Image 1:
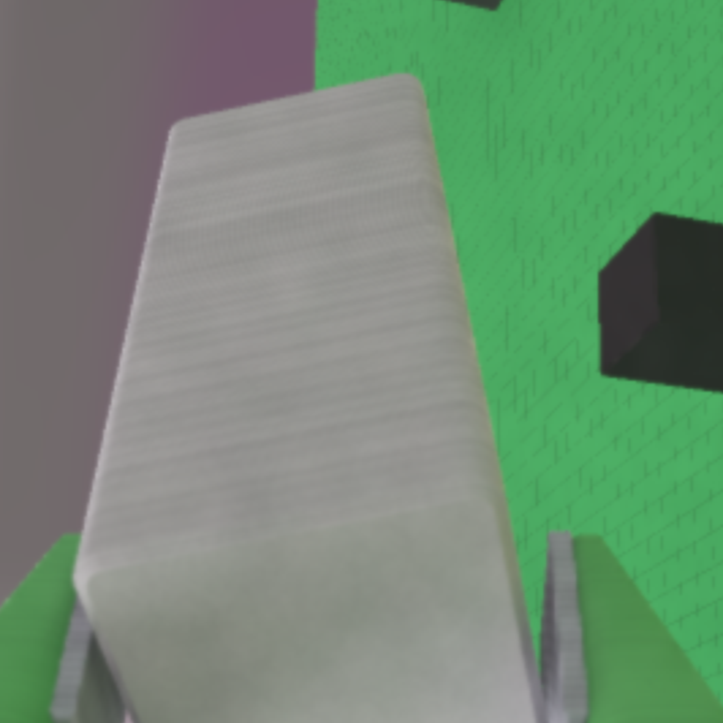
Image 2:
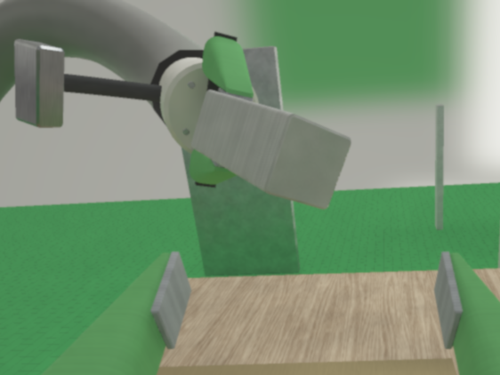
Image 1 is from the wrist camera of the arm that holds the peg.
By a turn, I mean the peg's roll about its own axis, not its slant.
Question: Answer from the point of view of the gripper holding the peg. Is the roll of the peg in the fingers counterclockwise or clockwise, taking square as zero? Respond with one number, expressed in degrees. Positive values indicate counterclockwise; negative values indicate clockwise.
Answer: +11
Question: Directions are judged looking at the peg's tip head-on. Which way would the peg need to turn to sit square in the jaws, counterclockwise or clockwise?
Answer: counterclockwise
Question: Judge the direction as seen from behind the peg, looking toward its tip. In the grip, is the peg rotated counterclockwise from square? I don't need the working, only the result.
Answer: yes
